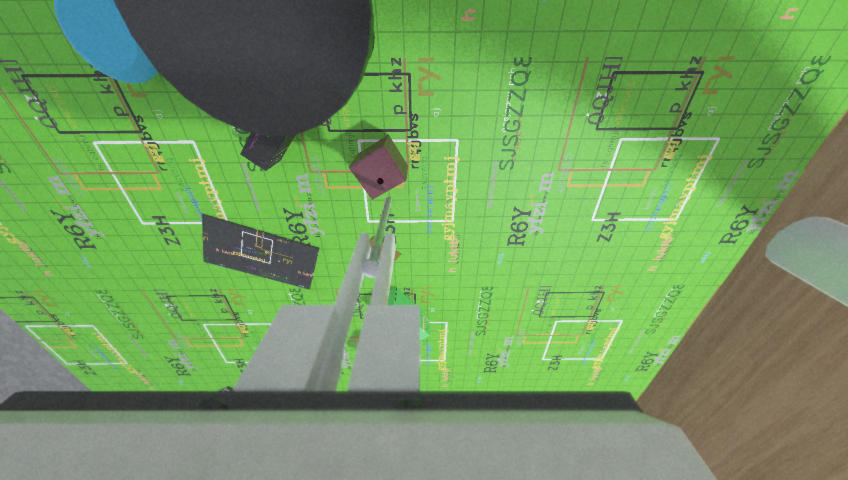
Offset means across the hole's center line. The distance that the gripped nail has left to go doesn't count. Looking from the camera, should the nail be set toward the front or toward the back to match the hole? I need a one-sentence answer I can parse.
It should be set toward the front.
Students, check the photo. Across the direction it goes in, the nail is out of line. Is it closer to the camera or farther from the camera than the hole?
Farther
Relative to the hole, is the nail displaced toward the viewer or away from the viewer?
Away from the viewer
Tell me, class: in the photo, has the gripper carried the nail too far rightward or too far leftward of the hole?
It has carried it too far rightward.
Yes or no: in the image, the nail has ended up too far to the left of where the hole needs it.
No
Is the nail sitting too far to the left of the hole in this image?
No
